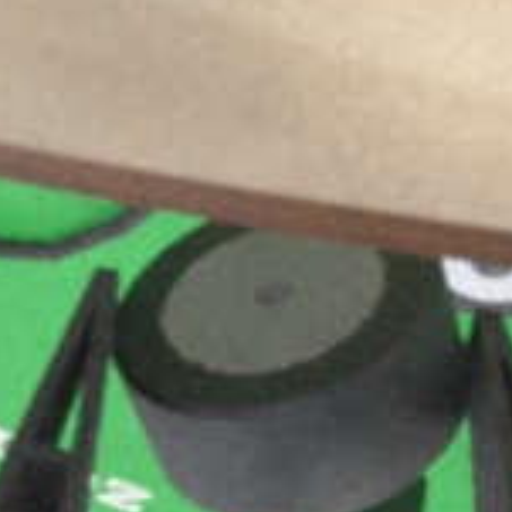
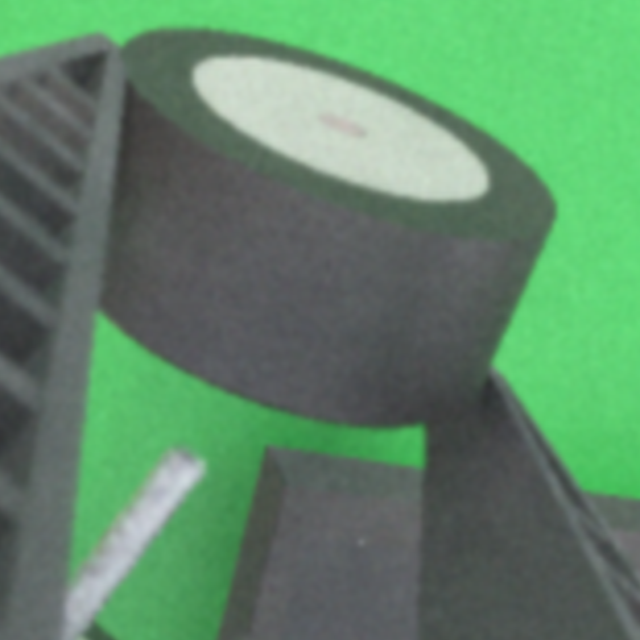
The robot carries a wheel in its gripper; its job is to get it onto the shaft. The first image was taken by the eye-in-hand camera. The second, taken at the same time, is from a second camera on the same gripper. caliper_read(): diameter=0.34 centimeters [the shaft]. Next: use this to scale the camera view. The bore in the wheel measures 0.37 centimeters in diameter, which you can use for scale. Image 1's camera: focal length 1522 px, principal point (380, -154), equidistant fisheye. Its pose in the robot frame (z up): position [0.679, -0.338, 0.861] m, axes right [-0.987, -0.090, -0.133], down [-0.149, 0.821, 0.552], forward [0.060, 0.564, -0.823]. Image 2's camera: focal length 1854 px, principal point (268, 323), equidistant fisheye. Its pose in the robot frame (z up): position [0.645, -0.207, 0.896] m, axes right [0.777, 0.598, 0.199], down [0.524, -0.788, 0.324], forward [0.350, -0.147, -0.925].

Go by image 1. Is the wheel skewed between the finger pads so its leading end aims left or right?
Left
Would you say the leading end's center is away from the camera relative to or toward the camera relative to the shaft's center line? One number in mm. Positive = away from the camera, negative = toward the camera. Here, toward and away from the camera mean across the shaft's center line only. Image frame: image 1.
-6
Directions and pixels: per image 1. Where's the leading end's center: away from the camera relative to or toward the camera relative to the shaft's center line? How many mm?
Toward, 6 mm
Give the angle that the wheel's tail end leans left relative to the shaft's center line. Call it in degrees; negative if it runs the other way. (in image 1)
-17
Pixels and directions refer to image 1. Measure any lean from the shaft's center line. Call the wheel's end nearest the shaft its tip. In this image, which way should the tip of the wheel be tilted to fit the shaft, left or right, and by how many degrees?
Right, 17 degrees
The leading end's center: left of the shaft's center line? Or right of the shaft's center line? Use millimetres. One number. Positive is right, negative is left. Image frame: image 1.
3
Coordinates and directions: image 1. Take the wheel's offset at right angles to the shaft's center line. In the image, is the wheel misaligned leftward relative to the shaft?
No
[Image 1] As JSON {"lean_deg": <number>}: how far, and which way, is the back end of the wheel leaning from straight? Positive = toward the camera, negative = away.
{"lean_deg": 12}
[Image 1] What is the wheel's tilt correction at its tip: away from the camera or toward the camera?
The tip needs 12° toward the camera.
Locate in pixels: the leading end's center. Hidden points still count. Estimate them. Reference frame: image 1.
(272, 292)
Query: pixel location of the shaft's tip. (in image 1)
(245, 144)
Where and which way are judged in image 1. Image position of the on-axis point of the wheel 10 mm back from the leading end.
(298, 369)
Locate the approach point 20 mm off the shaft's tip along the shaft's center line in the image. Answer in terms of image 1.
(239, 283)
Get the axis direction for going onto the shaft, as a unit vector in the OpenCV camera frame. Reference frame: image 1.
[0.09, -0.82, -0.56]
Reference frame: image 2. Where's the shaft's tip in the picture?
(192, 452)
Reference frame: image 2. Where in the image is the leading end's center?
(270, 310)
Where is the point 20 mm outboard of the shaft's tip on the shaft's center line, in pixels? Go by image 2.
(350, 244)
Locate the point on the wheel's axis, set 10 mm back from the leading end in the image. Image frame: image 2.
(318, 187)
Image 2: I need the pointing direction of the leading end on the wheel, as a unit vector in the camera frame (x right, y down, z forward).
[-0.34, 0.86, 0.40]
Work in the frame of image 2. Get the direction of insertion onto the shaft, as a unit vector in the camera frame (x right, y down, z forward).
[-0.60, 0.79, 0.15]
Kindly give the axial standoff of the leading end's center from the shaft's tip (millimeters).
13 mm
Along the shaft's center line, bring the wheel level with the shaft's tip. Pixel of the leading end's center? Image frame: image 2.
(161, 454)
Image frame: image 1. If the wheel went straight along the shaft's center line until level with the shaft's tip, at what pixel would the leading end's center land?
(278, 198)
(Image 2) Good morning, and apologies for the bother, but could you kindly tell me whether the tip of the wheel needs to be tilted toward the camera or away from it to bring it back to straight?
Toward
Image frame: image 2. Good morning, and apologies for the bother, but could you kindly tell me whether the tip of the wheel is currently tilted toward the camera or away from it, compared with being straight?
Away
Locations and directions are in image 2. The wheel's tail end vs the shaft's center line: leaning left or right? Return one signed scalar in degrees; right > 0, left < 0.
-14
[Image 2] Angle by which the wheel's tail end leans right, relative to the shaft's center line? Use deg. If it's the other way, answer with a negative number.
-14
